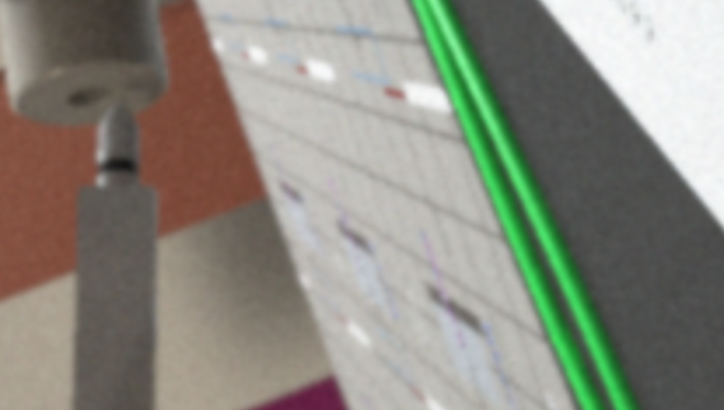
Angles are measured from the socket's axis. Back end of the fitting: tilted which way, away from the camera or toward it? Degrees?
Toward the camera, 3°

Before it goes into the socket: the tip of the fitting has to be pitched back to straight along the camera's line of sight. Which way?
Toward the lens

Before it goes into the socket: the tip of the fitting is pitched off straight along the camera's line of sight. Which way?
Away from the lens

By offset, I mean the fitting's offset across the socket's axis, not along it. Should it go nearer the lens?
No

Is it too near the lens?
Yes

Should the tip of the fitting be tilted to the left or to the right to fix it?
The tip should be tilted to the left.

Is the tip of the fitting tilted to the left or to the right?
The tip is tilted to the right.

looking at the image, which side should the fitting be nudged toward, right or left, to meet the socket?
left

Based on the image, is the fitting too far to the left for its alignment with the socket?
No

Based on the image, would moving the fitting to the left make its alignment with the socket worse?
No
